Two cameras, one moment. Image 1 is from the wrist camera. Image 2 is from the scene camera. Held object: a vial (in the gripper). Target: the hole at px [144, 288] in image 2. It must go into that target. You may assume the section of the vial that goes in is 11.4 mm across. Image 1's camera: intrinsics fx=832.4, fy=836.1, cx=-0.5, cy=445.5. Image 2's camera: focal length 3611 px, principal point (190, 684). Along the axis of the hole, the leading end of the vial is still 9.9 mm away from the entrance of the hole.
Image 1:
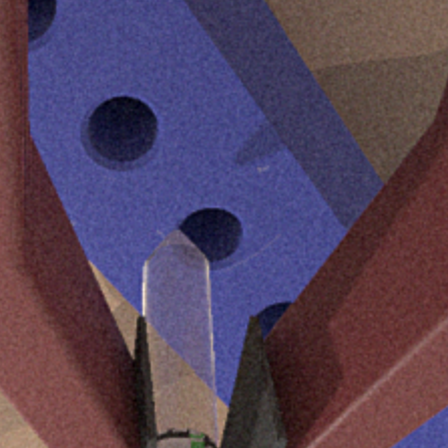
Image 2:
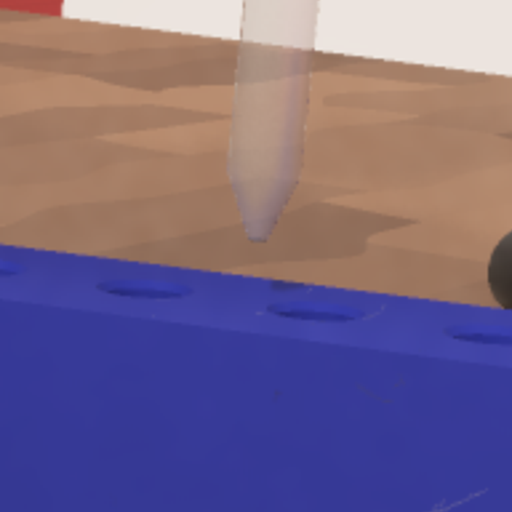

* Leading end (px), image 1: (175, 236)
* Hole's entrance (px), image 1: (122, 133)
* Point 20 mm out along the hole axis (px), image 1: (112, 195)
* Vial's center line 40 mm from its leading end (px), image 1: (177, 389)
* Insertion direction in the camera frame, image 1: [0.17, -0.75, 0.64]
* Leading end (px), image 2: (257, 240)
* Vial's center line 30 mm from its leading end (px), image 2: (277, 43)
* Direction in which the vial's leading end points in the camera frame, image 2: [-0.10, 0.96, 0.26]
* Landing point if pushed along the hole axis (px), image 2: (253, 303)
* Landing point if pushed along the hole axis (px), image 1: (177, 206)
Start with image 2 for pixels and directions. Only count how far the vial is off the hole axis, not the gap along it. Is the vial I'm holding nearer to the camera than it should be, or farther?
It's nearer than it should be.
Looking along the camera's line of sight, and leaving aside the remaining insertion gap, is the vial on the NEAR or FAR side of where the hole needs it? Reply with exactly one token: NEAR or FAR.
NEAR
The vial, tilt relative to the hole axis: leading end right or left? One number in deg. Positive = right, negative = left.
-2.2
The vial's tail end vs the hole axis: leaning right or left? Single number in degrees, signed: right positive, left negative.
2.2
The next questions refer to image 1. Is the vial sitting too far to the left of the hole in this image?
No
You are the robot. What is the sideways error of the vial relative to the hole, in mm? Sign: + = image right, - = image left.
+11.6 mm
